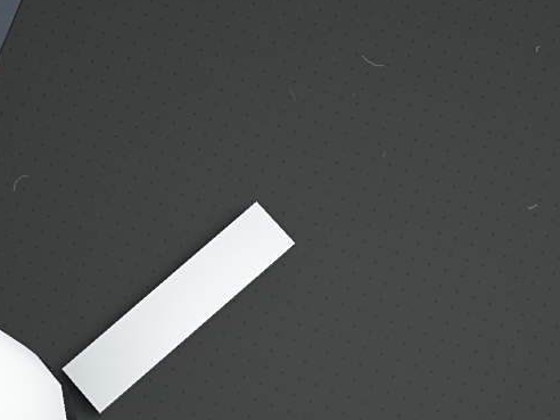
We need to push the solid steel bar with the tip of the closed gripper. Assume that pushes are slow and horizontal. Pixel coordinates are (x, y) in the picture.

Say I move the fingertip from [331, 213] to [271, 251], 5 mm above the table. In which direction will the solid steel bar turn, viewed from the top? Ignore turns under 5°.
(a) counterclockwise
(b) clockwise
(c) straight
c
